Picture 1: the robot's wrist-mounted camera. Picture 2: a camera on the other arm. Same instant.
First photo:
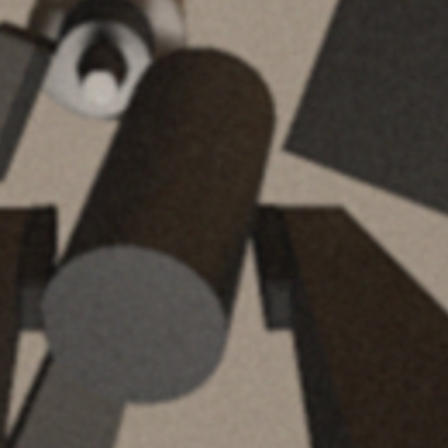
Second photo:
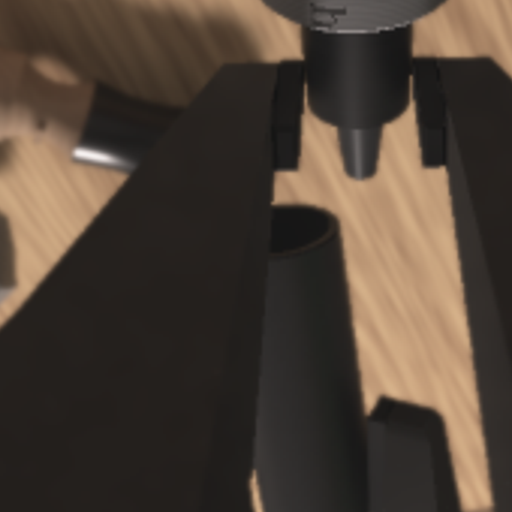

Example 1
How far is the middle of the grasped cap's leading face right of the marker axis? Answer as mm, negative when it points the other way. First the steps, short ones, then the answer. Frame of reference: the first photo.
Leading end at (203, 112), marker at (99, 88)
Gap along the axis ≈ 11.2 mm
Pushed straight on, it lands at (199, 85)
Its miss has a component of 100.1 px right
Scale that way ≈ 9.58 px/mm
Offset = 100.1 / 9.58 = 10.4 mm
Final answer: 10.4
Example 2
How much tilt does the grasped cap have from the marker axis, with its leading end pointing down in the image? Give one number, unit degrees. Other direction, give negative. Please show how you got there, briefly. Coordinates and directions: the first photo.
Leading end at (203, 112)
30 mm back along its center line: (151, 271)
If it were straight, that would be at (215, 209)
The difference has a component of 65.9 px down in the image
At about 11.75 px/mm, that's 65.9 / 11.75 = 5.6 mm
Its tail end leans asin(5.6 / 30) = 11° that way, so its leading end points up in the image
Final answer: -11
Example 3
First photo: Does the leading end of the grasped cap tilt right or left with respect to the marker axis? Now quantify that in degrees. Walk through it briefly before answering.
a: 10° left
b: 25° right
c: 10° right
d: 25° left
Leading end at (203, 112)
30 mm back along its center line: (151, 271)
If it were straight, that would be at (215, 209)
The difference has a component of 63.7 px left
At about 12.48 px/mm, that's 63.7 / 12.48 = 5.1 mm
Its tail end leans asin(5.1 / 30) = 10° that way, so its leading end points right
Final answer: c
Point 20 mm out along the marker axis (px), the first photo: (92, 140)
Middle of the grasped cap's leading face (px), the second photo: (276, 229)
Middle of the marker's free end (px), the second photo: (360, 170)
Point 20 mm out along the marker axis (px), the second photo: (364, 310)
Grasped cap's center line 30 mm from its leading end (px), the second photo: (310, 448)
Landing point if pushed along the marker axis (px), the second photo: (270, 149)
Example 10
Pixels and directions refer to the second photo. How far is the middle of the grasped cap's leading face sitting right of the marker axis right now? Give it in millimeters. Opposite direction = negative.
-9.4
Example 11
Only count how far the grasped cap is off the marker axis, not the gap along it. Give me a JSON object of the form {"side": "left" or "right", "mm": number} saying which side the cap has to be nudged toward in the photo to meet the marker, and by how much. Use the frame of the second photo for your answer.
{"side": "right", "mm": 9.4}
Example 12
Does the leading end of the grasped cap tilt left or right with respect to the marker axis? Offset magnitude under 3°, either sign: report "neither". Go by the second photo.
Left
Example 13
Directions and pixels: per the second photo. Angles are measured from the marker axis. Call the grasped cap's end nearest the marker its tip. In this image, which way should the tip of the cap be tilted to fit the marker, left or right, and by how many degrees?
Right, 4 degrees
